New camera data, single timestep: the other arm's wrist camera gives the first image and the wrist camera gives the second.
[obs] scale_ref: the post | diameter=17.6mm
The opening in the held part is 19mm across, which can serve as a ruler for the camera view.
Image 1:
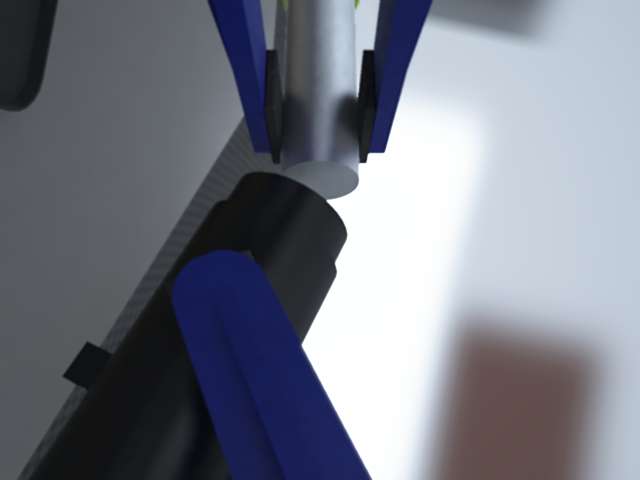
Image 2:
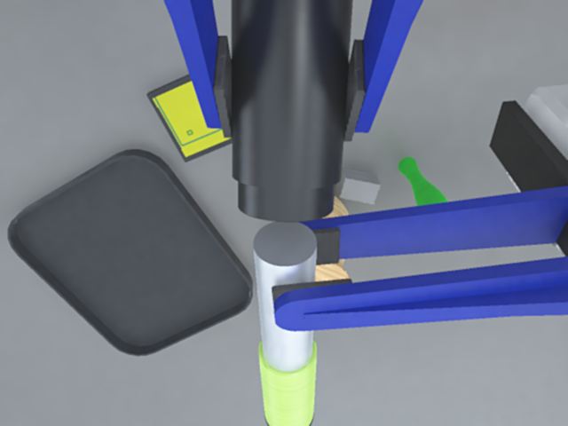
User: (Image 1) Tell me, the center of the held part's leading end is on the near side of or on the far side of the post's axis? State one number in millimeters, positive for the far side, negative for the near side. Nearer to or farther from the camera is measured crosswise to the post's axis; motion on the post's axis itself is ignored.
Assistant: -0.6
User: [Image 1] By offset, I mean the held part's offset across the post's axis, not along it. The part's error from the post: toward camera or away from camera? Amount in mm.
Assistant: Toward camera, 0.6 mm.
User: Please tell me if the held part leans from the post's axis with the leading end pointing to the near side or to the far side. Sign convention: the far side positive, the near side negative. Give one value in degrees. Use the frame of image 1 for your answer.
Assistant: 4.1
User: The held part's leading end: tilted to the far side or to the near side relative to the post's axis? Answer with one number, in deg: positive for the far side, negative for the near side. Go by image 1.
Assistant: 4.1
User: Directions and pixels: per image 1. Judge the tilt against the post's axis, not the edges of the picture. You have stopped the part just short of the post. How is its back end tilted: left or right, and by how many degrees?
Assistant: Left, 25.3°
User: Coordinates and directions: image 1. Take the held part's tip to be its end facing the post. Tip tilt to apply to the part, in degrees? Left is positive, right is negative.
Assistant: +25.3°
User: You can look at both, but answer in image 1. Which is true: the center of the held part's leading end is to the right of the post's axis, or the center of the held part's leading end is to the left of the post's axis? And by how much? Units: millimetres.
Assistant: 5.7 mm left
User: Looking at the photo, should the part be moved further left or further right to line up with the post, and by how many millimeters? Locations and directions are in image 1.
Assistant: Further right, 5.7 mm
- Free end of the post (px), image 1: (319, 182)
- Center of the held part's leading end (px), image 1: (292, 212)
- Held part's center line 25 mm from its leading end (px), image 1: (233, 313)
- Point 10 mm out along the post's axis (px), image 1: (319, 223)
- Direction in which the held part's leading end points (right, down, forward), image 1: [0.43, -0.79, 0.43]
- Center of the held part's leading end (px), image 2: (285, 207)
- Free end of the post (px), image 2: (284, 242)
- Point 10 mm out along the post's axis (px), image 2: (284, 216)
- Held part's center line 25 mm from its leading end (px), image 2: (288, 114)
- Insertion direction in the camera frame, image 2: [0.02, 0.73, 0.68]
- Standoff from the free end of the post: 7.9 mm
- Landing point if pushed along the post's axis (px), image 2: (286, 227)
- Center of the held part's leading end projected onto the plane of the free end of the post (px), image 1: (293, 180)
